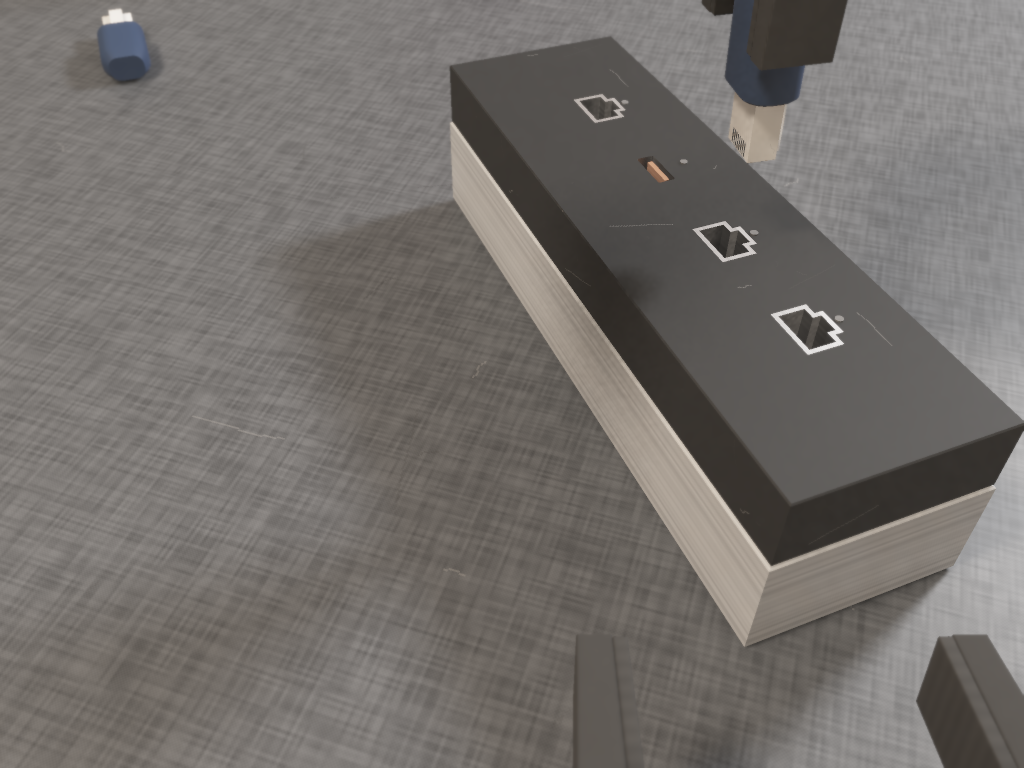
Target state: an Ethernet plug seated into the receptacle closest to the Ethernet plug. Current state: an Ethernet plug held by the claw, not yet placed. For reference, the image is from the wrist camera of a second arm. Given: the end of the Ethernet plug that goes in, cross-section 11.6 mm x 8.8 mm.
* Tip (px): (751, 149)
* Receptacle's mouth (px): (724, 241)
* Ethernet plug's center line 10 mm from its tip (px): (757, 108)
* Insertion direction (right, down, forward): [-0.01, 0.71, 0.70]
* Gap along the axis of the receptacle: 24.4 mm
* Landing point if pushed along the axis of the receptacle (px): (733, 237)
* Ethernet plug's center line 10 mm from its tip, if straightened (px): (759, 108)
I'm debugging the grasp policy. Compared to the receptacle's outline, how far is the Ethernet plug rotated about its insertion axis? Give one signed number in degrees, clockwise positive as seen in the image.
11°
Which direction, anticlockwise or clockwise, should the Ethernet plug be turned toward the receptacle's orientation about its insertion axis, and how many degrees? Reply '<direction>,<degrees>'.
anticlockwise,11
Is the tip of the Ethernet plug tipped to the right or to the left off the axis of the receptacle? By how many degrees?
2° right
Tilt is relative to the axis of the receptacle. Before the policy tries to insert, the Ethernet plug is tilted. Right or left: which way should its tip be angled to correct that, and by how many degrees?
Left, 2 degrees
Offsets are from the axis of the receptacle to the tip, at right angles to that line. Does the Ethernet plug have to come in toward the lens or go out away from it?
in
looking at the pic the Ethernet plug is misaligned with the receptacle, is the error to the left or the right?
to the right
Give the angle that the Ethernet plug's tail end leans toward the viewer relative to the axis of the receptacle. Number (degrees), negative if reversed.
0
